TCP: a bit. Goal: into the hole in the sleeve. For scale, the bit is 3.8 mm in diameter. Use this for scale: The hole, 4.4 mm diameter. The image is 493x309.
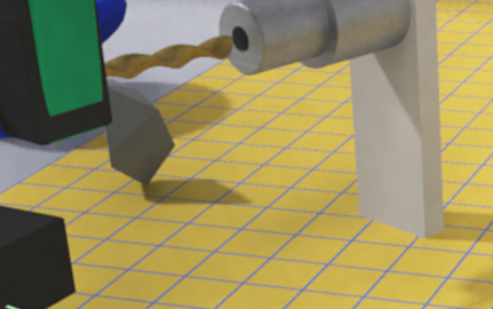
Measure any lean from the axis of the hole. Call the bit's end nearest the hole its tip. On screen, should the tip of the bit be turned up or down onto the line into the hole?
up
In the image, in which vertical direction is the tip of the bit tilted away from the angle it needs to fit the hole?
Down
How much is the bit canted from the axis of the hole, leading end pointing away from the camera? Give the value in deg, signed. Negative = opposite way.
7
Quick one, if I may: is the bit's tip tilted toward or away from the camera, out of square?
Away
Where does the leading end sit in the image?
(228, 46)
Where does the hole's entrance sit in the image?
(240, 39)
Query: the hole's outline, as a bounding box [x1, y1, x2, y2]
[232, 26, 248, 52]
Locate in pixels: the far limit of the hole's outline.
(232, 41)
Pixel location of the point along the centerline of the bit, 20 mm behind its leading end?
(134, 65)
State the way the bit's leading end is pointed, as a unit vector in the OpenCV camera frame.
[0.60, -0.30, 0.75]
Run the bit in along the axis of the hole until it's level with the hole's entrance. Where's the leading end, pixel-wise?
(240, 43)
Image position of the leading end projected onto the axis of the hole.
(228, 42)
